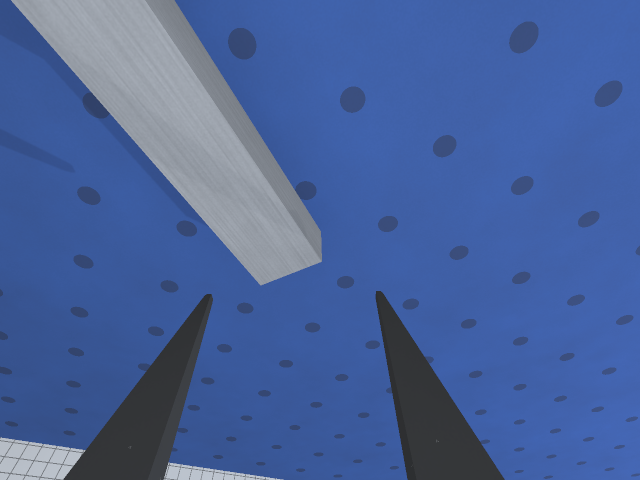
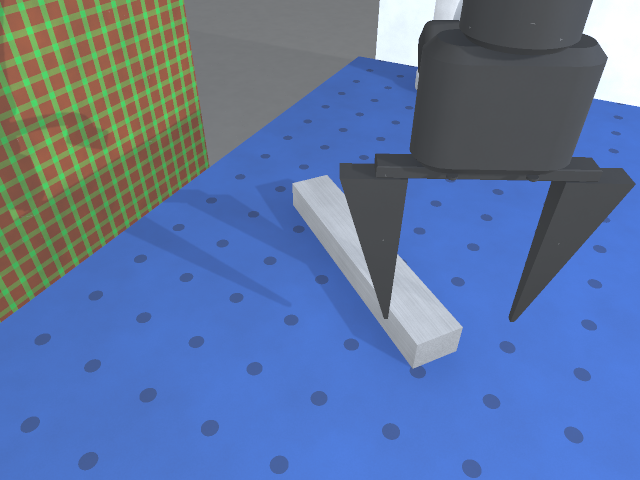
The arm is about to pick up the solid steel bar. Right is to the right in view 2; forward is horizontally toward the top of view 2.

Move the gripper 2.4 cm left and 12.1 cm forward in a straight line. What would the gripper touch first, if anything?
Nothing
